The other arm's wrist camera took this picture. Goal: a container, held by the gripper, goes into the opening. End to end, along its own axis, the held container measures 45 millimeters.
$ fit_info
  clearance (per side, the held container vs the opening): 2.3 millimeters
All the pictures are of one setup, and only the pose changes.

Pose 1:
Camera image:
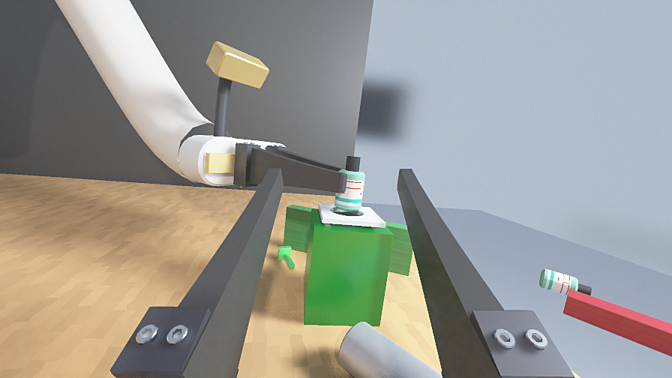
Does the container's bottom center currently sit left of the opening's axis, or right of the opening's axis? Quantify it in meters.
0.000 m
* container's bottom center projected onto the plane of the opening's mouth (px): [346, 211]

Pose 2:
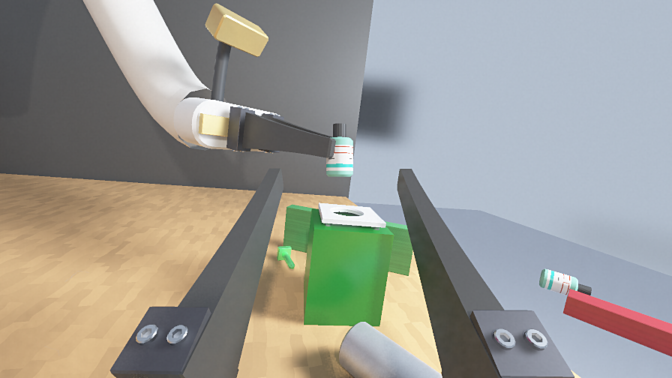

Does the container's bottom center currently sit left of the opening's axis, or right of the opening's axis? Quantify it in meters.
left, 0.010 m
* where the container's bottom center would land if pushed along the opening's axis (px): [335, 208]

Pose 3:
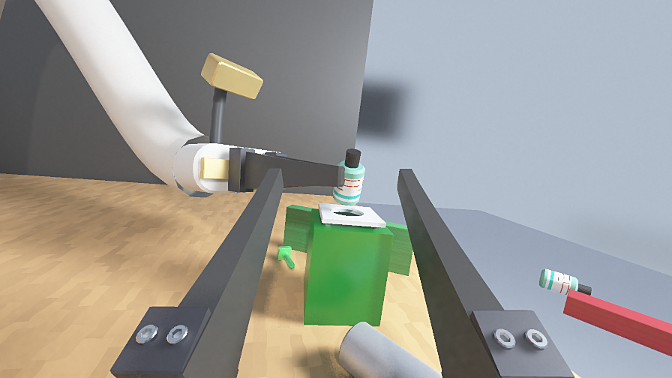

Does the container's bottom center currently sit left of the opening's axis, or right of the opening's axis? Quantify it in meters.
left, 0.002 m
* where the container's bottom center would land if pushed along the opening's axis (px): [344, 210]
